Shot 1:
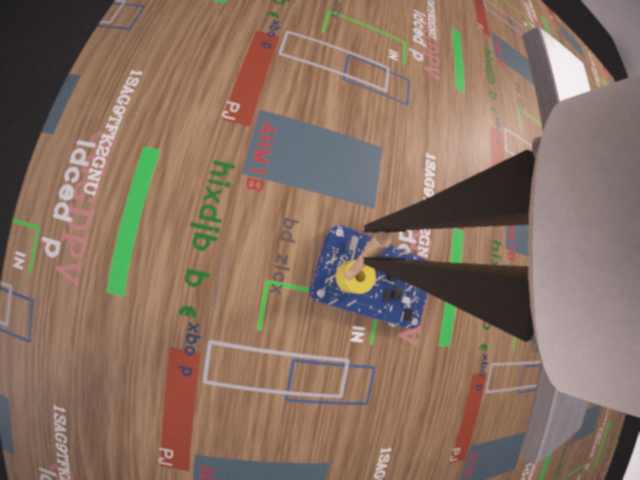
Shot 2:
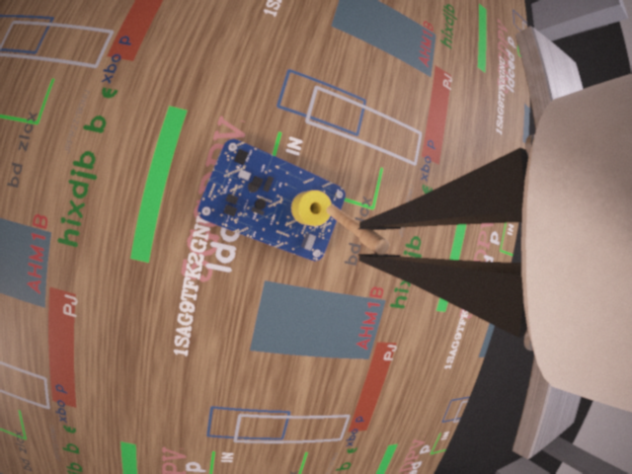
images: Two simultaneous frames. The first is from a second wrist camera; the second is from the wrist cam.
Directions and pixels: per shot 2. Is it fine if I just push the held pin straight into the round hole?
Not yet. Tilt the held pin's back end 17.7° toward the top of the picture and 4.6° nearer to the camera, pivoting on its tip. Shift the held pin 0.6 mm toward the top of the picture and 8.8 mm nearer to the camera. Then push it straight in.
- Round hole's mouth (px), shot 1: [360, 276]
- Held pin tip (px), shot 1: [348, 276]
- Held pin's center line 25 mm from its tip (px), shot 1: [362, 261]
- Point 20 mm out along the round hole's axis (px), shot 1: [375, 276]
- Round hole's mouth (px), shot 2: [315, 208]
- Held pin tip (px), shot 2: [331, 209]
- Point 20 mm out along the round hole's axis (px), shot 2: [329, 208]
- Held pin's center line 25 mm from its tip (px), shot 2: [352, 225]
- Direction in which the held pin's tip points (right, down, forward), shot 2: [-0.40, -0.39, 0.83]
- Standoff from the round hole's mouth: 2.4 mm
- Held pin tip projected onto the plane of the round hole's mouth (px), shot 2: [329, 209]
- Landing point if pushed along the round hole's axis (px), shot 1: [347, 276]
